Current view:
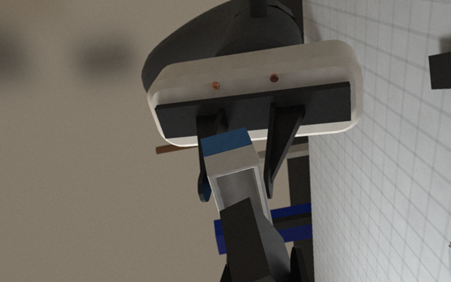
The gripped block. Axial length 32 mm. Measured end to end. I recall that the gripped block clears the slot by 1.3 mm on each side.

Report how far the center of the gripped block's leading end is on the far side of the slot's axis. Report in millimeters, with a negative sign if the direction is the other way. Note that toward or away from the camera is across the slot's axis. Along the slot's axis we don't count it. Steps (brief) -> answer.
Leading end at (252, 224), slot at (243, 207)
Gap along the axis ≈ 7.7 mm
Pushed straight in, it lands at (248, 211)
Its miss has a component of 4.9 px further from the camera
Scale that way ≈ 1.74 px/mm
Offset = 4.9 / 1.74 = 2.8 mm
=> 2.8
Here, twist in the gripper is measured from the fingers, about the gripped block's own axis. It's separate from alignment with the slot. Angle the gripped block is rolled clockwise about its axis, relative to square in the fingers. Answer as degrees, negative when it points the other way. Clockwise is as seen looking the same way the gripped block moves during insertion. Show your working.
Across its leading end, its midline runs from (240, 230) to (265, 218)
Square in the fingers, that would run from (238, 225) to (266, 222)
So it's rolled about 31° anticlockwise
=> -31
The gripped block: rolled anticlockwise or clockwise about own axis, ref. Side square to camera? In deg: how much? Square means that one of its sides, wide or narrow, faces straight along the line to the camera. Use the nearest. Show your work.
Across its leading end, its midline runs from (240, 230) to (265, 218)
Square to the camera, that would run from (238, 227) to (266, 220)
So it's rolled about 17° anticlockwise
=> Anticlockwise, 17°
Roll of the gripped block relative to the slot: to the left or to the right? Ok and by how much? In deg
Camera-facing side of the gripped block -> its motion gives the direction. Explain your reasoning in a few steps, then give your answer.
Across its leading end, its midline runs from (240, 230) to (265, 218)
Matched to the slot, that would run from (238, 227) to (266, 220)
So it's rolled about 17° to the left
=> Left, 17°
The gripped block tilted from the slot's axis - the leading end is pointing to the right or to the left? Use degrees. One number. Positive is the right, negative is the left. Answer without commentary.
2
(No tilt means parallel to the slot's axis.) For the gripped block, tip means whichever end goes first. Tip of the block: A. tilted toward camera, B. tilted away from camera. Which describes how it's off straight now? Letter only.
A
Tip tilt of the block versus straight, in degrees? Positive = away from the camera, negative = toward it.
-8°
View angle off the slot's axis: 44°
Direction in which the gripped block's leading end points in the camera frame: [-0.16, -0.64, 0.75]
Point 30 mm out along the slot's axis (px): (260, 265)
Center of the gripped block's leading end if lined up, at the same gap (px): (247, 220)
